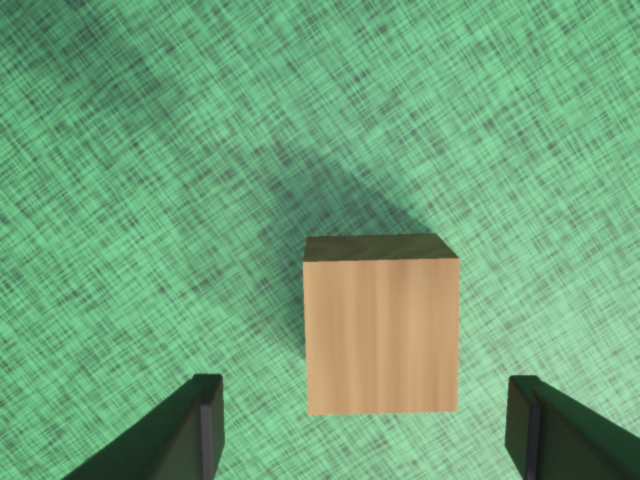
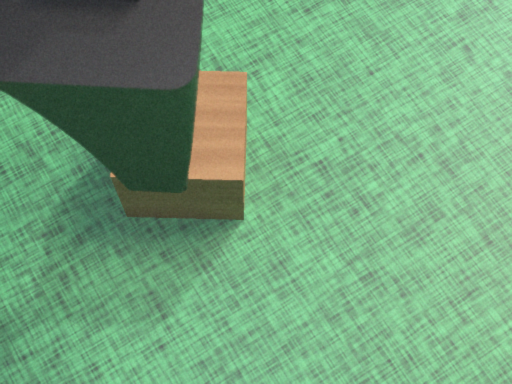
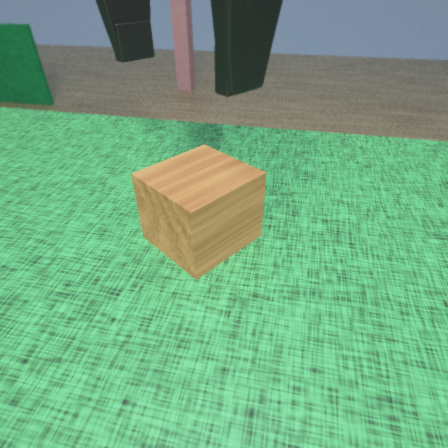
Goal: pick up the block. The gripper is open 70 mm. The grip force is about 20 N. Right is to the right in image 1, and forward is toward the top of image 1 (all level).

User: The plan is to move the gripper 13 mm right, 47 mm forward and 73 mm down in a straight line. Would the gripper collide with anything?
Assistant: No
